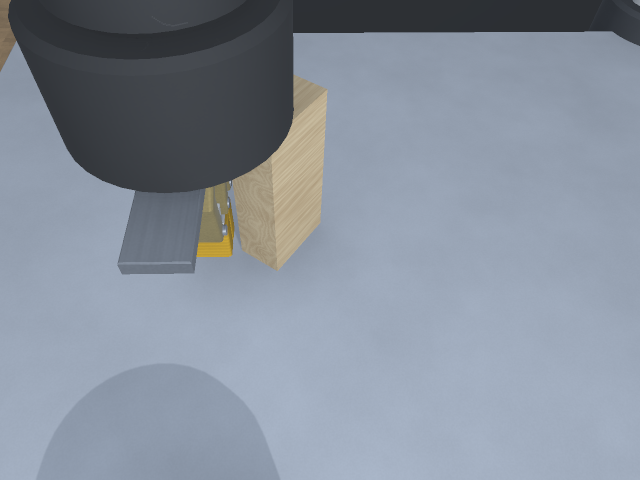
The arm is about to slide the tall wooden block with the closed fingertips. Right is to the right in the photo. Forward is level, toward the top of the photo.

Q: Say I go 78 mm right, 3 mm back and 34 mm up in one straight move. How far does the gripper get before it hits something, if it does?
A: About 1 mm
